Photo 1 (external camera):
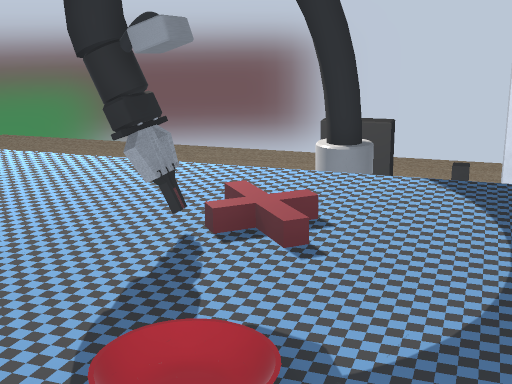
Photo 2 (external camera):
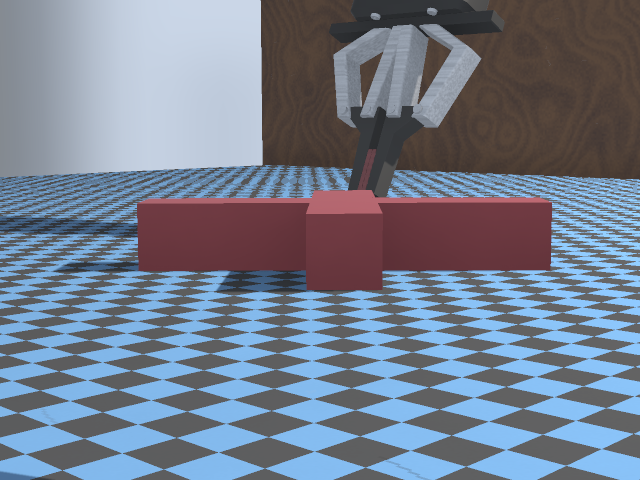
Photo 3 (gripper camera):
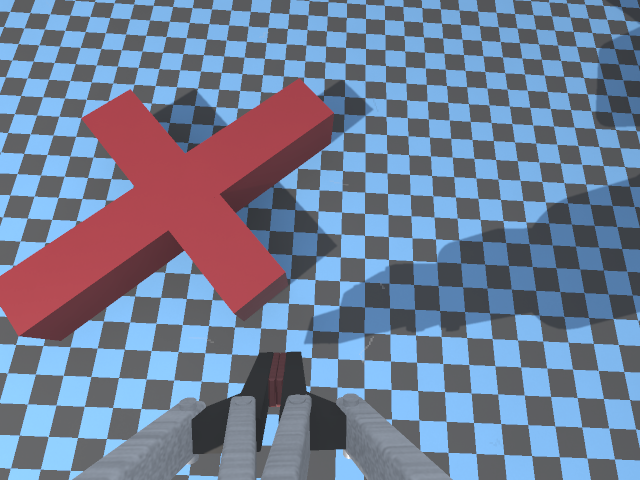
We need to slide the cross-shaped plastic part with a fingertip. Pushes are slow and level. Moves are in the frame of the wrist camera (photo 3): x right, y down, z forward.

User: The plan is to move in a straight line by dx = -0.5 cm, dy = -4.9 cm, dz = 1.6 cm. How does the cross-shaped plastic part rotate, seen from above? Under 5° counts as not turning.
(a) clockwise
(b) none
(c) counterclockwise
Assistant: c

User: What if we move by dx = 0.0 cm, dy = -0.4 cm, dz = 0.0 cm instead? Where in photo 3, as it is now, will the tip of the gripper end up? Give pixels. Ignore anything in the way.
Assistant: (280, 354)

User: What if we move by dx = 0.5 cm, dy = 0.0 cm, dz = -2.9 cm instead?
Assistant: (286, 395)

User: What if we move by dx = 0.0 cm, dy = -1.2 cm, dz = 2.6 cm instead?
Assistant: (286, 319)

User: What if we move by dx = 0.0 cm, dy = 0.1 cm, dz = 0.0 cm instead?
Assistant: (279, 367)
